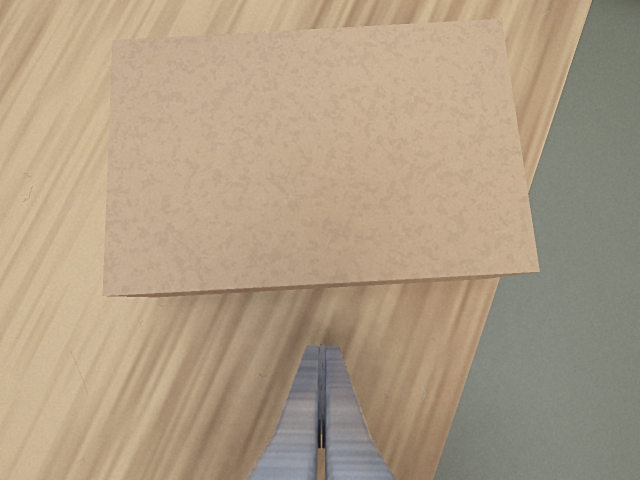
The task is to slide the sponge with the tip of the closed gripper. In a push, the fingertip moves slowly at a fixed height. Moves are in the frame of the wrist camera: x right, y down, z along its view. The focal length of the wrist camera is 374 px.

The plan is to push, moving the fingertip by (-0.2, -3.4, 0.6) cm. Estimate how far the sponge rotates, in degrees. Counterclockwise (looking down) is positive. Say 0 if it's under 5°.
0
